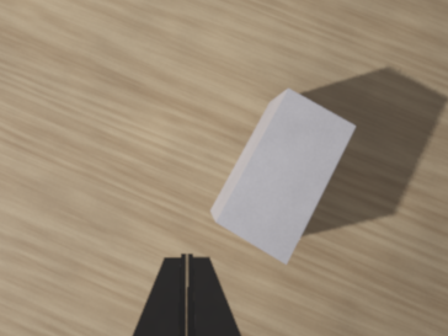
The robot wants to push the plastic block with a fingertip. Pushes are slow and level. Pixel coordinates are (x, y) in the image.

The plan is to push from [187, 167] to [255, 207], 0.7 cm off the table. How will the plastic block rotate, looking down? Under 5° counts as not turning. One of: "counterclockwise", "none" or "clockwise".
counterclockwise
